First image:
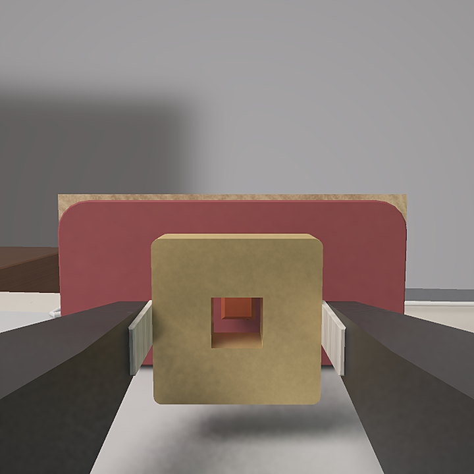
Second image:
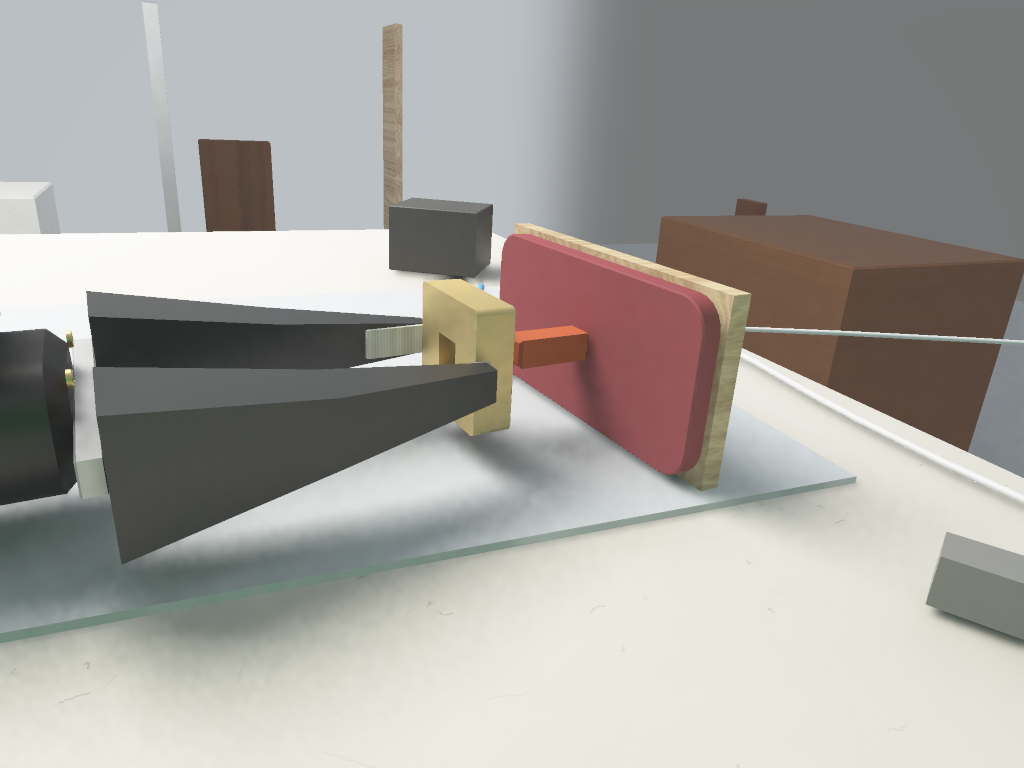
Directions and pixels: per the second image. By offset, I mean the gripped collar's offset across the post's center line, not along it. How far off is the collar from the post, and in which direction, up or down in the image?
1.1 mm up
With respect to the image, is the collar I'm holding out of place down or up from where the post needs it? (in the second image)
up
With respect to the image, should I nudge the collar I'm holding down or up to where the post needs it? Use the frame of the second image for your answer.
down
